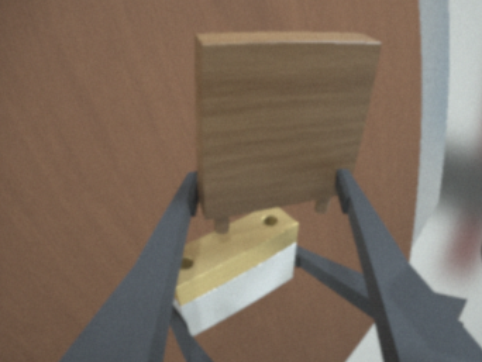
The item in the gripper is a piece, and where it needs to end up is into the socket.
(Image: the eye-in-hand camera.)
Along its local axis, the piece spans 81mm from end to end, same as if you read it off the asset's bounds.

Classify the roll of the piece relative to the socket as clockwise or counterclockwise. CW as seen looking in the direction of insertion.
clockwise
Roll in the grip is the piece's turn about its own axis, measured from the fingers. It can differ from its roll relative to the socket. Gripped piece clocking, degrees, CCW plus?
+19°
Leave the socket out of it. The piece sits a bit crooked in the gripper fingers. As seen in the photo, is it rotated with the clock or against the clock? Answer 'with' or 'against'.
against
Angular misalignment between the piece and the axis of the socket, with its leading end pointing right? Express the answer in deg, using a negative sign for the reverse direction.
-3
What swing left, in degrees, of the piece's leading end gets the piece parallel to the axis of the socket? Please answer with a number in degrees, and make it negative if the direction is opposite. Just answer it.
-3
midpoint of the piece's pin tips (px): (273, 220)
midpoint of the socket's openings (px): (229, 240)
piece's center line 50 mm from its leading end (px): (285, 119)
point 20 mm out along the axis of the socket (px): (228, 208)
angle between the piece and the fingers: 90°
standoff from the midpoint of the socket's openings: 11.6 mm
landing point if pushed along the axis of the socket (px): (272, 238)
